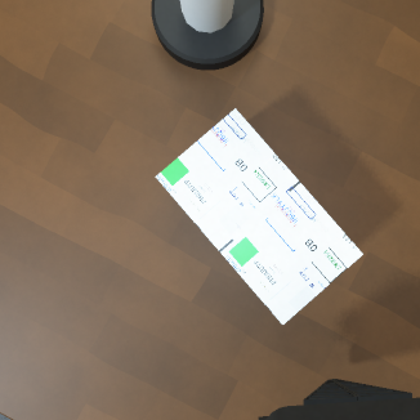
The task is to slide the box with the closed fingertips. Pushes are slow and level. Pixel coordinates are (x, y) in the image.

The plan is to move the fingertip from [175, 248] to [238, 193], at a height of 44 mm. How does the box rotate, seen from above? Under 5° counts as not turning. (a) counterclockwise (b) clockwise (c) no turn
b
